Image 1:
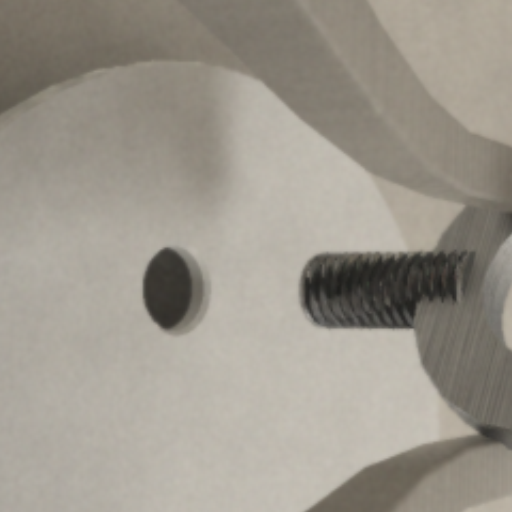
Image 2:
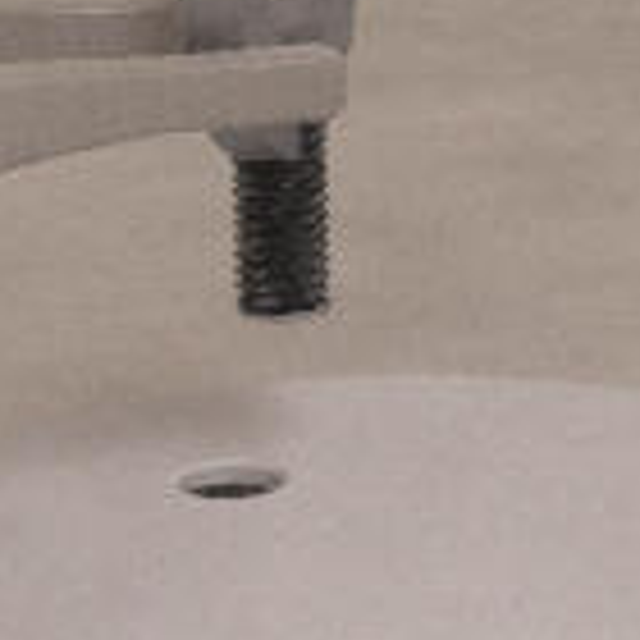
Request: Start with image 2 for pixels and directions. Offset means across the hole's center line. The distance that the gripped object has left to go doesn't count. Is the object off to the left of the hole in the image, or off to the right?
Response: It's off to the right.
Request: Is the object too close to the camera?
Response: No.
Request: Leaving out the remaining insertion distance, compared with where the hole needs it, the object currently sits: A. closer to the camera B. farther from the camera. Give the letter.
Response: B
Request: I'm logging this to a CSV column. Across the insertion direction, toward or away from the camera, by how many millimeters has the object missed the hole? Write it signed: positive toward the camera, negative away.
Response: -1.0
